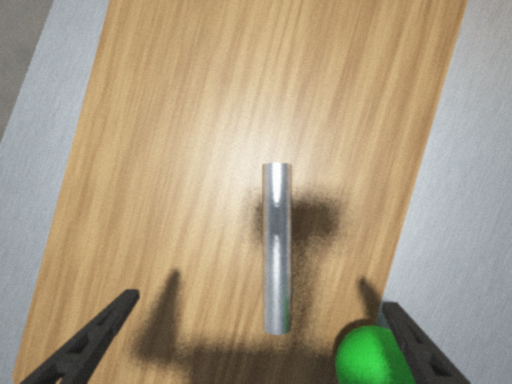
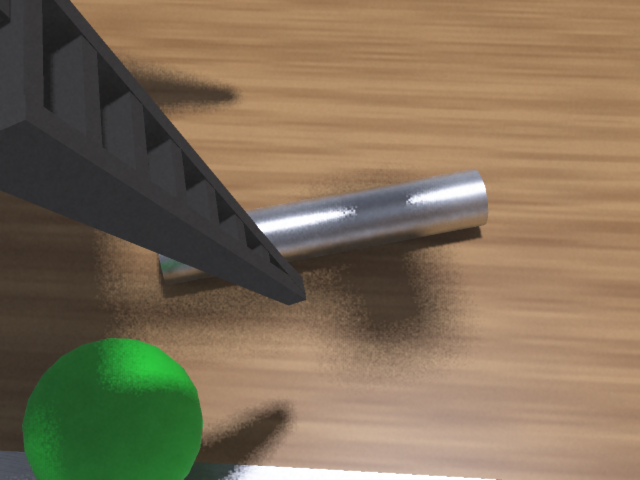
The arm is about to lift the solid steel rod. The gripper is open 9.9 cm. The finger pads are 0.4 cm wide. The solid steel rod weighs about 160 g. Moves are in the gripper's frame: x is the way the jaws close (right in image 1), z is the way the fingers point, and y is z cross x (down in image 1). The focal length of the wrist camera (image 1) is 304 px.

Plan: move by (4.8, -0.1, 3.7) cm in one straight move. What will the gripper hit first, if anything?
Nothing
